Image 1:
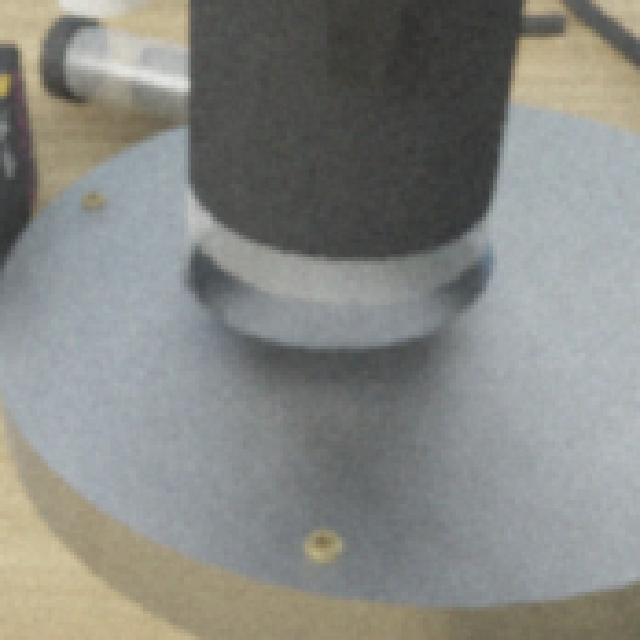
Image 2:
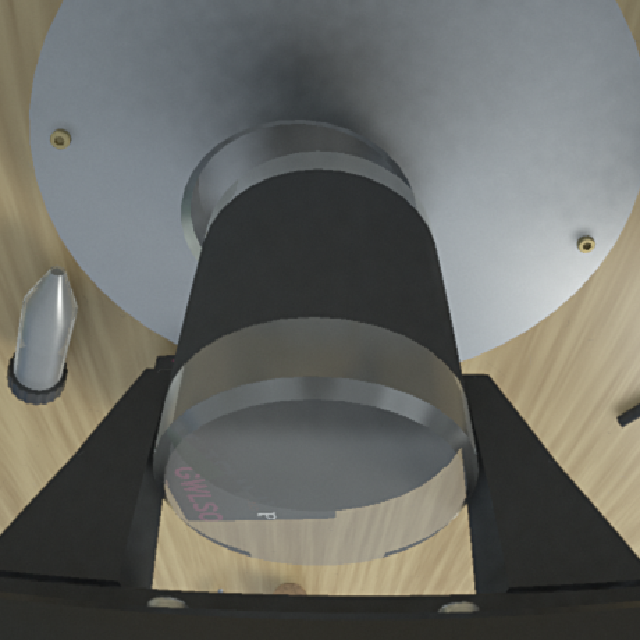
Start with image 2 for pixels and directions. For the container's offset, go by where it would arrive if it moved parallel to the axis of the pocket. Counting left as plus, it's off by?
-5.1 mm

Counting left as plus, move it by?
5.1 mm

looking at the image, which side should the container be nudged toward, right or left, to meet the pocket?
left

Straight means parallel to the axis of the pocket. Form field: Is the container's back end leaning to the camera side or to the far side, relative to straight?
The back end leans 3° to the camera side.
